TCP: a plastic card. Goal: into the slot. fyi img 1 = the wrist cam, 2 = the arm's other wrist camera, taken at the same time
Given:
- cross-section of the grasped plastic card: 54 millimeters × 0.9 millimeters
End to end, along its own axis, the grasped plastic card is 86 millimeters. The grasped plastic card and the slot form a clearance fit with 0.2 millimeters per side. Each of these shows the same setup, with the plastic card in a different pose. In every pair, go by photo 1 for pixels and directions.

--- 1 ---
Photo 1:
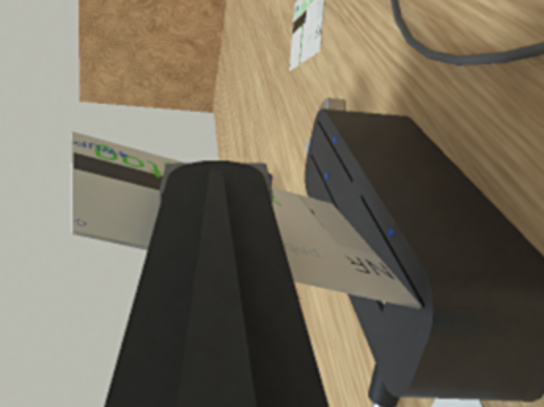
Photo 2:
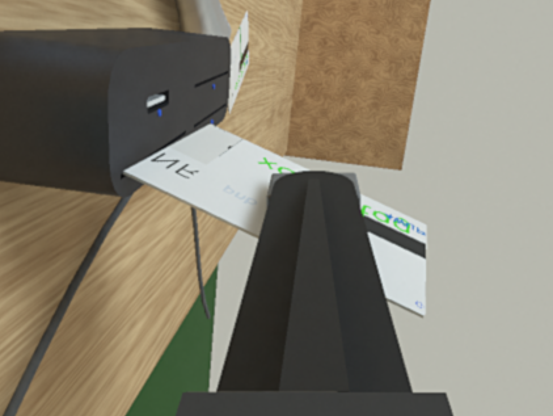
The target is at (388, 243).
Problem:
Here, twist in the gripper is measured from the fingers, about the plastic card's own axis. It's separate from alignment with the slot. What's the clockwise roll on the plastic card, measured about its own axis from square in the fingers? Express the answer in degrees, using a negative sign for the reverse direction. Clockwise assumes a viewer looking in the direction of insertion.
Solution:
2.7

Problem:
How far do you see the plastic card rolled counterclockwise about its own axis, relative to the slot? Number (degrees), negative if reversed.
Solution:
4.4

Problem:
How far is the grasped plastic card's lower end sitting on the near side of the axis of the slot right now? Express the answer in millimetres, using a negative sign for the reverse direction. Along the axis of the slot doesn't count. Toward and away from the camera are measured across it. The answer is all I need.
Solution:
-2

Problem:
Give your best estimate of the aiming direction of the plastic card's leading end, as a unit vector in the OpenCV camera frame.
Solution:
[0.91, 0.24, 0.35]

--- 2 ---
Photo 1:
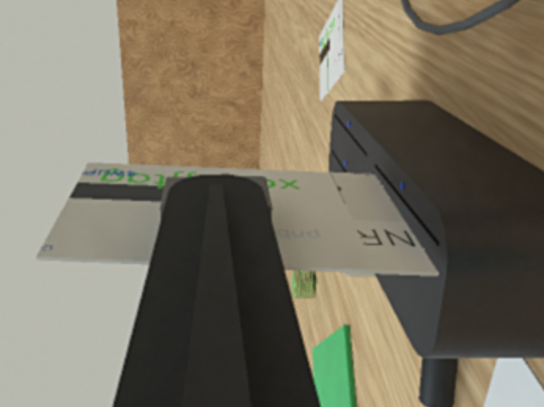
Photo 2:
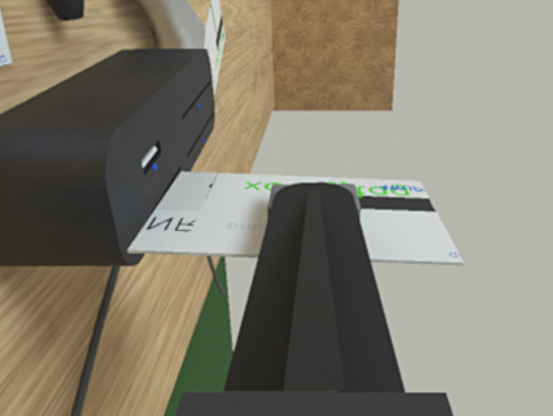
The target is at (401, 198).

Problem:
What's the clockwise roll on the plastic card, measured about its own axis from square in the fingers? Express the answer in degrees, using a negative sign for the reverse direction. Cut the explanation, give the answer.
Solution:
0.0

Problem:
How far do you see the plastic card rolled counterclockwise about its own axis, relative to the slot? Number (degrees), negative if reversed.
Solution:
-3.1

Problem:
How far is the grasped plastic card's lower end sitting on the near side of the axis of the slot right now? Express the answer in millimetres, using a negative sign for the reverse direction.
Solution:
5

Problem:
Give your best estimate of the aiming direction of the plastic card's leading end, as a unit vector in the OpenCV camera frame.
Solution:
[1.00, 0.04, 0.01]

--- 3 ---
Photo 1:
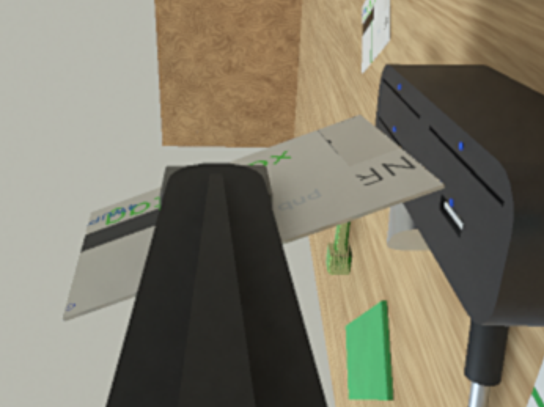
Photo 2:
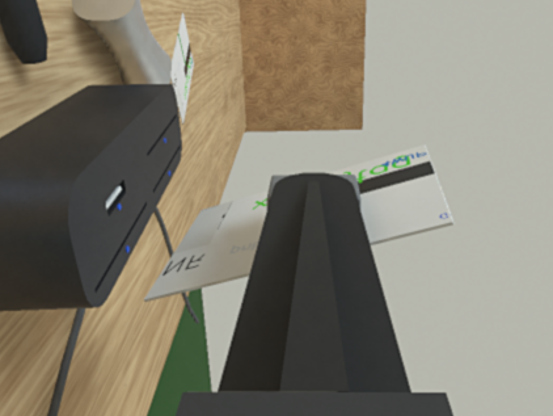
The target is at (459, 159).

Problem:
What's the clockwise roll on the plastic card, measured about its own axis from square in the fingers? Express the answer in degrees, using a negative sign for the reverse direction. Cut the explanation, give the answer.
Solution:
-1.5

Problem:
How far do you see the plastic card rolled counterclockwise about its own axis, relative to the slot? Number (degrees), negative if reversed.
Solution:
-1.0

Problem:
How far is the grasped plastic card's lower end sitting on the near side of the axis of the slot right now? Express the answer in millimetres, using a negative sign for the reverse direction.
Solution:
2

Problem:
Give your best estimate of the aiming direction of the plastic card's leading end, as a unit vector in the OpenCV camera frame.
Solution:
[0.94, -0.34, -0.06]

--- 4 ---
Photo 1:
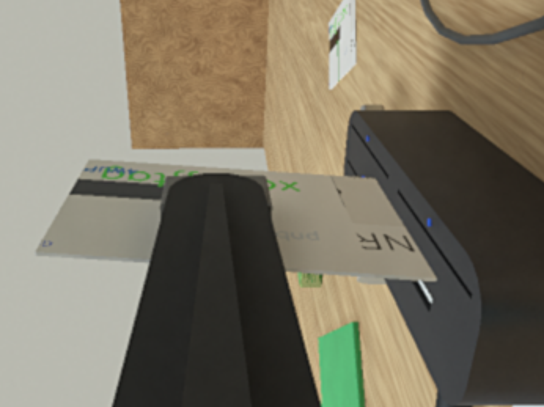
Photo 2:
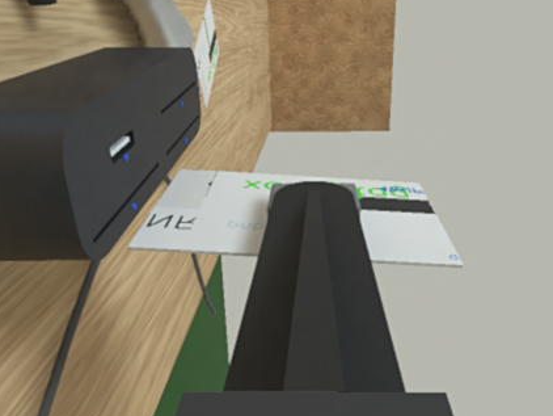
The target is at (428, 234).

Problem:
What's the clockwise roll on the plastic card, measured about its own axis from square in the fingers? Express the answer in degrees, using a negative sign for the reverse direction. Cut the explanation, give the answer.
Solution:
0.0

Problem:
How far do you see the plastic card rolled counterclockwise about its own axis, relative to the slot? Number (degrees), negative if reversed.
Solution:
0.0

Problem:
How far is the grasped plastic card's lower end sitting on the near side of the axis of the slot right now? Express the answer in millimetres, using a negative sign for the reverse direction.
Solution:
0

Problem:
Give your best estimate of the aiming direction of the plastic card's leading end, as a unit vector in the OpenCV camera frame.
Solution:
[1.00, 0.07, 0.01]

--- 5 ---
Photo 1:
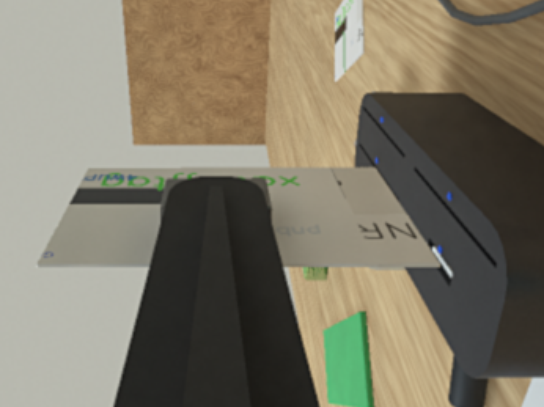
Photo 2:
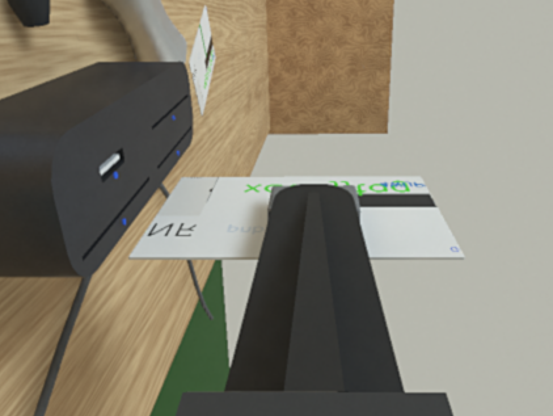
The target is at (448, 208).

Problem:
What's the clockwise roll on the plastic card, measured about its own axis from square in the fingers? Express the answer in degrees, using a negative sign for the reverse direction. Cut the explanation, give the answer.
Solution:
0.0

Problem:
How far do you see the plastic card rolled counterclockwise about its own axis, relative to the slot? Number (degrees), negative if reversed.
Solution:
0.0

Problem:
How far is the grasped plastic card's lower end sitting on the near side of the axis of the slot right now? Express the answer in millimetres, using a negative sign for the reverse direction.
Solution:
0

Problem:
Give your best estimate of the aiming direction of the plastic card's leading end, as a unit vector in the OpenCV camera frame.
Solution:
[1.00, 0.00, -0.01]
